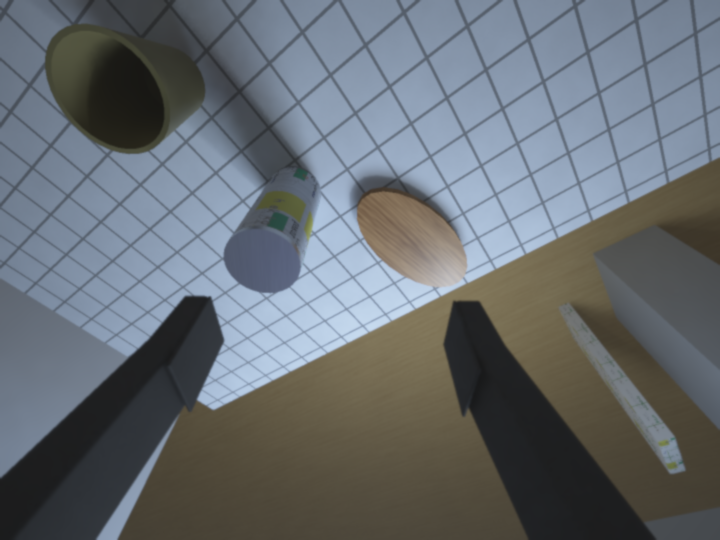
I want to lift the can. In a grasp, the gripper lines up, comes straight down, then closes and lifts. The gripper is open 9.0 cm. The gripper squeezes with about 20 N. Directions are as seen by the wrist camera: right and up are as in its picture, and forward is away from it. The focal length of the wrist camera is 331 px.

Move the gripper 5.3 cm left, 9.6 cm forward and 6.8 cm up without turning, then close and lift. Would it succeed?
No.
